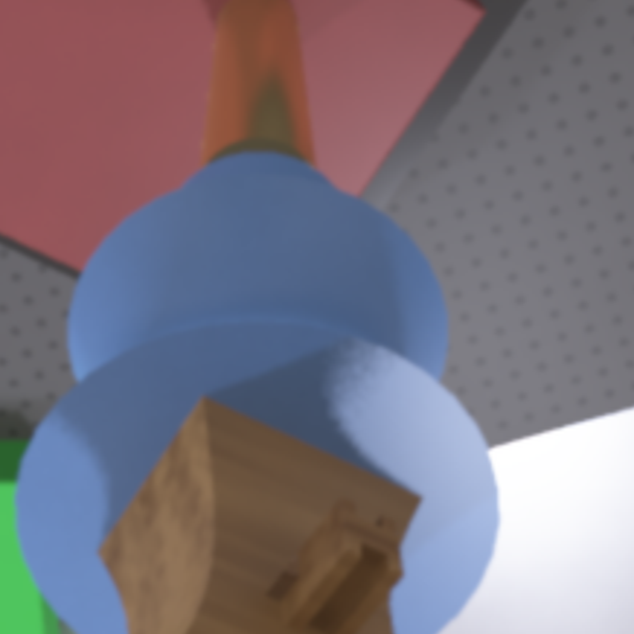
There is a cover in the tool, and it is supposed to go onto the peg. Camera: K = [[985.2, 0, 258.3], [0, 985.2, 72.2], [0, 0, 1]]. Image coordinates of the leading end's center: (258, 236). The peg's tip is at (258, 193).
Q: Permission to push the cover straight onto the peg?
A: Yes. It's lined up and straight, so slide it straight on.
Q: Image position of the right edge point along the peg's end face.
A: (319, 193)
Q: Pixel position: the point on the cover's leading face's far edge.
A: (258, 316)
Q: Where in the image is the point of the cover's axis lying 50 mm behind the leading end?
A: (258, 578)
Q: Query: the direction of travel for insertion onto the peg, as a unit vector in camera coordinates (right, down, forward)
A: [0.00, -0.36, 0.93]
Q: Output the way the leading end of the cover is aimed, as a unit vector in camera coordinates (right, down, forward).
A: [0.00, -0.36, 0.93]
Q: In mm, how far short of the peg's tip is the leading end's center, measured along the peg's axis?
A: 11.3 mm
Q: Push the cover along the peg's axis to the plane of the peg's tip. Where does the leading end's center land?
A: (258, 193)
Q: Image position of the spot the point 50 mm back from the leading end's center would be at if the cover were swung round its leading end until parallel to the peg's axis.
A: (259, 577)
